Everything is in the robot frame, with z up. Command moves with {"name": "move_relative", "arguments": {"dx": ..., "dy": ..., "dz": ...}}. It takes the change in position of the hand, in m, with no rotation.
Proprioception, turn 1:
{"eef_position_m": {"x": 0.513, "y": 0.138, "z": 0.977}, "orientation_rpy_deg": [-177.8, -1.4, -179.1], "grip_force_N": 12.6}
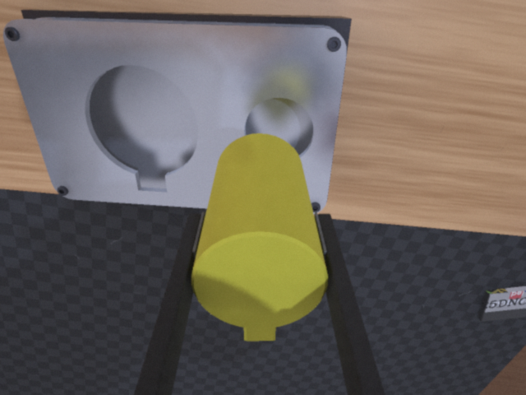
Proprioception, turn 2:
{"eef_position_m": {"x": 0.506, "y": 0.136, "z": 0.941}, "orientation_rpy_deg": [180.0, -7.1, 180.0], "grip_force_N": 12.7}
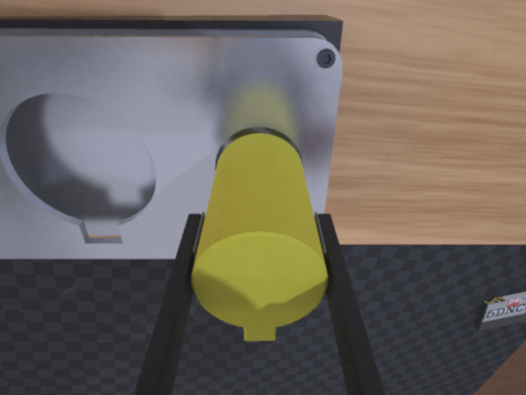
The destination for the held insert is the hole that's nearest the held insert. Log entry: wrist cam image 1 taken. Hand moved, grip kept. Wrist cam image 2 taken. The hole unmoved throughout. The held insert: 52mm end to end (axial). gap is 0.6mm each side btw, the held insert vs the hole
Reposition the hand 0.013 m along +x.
{"name": "move_relative", "arguments": {"dx": 0.013, "dy": 0.000, "dz": 0.000}}
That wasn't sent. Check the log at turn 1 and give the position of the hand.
{"x": 0.513, "y": 0.138, "z": 0.977}
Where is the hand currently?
{"x": 0.506, "y": 0.136, "z": 0.941}
